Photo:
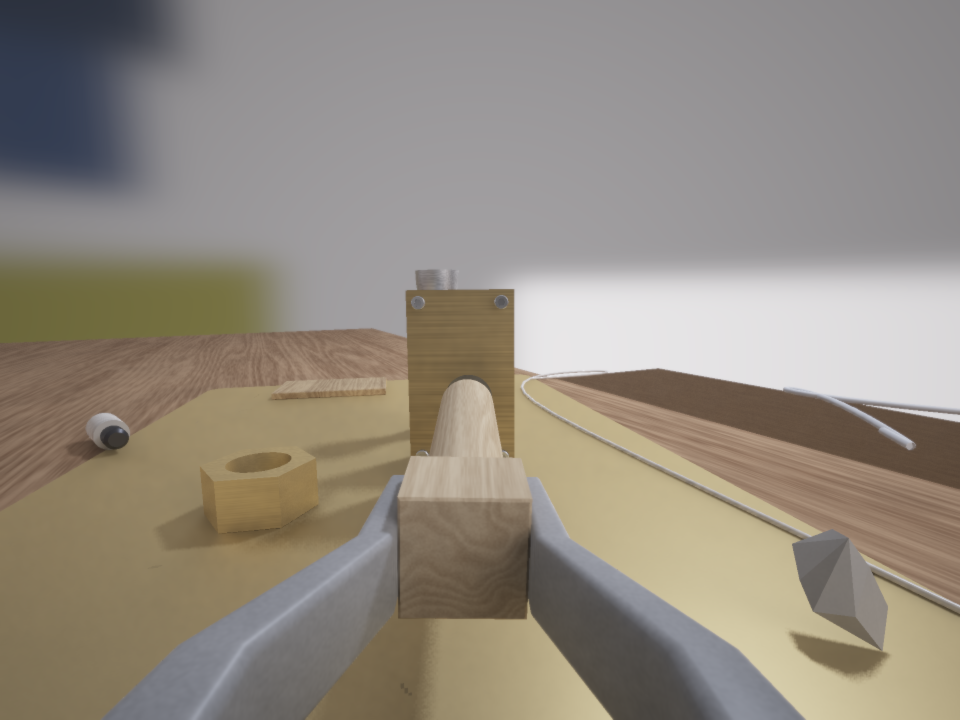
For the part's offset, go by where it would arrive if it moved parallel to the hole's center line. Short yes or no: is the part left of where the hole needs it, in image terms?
No
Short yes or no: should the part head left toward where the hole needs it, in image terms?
Yes
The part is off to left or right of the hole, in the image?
Right
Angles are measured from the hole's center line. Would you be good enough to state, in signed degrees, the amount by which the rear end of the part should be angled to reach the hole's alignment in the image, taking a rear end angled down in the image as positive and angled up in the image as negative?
-2°
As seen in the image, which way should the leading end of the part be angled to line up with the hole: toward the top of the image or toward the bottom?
bottom
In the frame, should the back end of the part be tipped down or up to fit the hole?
up
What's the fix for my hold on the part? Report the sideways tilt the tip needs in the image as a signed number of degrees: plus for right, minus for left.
4°
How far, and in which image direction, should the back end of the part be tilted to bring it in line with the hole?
4° to the left
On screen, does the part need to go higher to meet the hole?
No
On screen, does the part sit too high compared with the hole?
Yes
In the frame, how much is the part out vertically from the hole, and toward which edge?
2.1 mm, toward the top edge
